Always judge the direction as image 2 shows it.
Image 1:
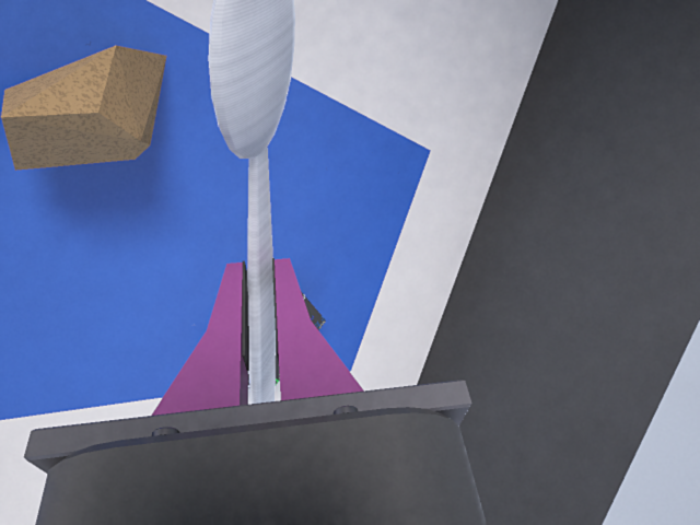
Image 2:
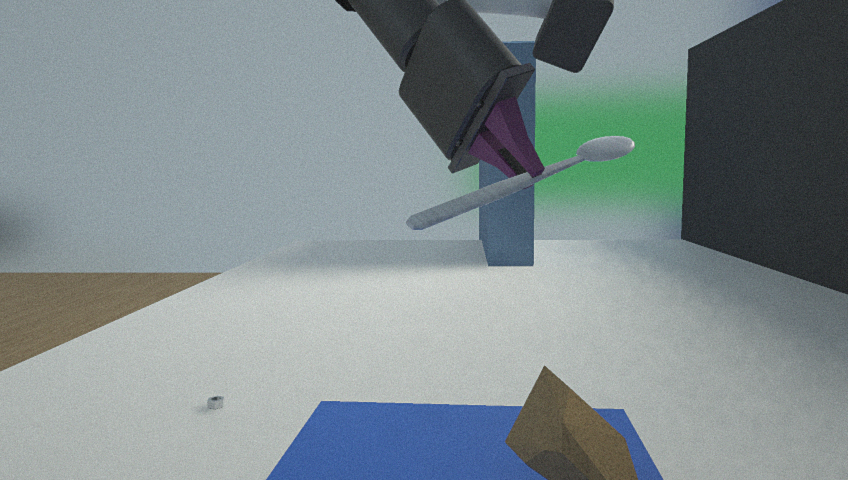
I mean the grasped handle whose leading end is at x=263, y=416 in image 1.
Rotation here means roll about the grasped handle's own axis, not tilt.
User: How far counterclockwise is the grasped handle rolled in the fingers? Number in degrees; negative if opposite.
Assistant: 31.3
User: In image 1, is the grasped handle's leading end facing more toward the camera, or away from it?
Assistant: Away
